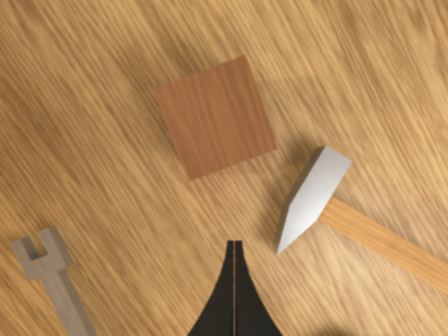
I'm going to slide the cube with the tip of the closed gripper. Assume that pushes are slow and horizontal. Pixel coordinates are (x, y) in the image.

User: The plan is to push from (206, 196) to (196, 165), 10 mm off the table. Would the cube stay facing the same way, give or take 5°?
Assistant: No
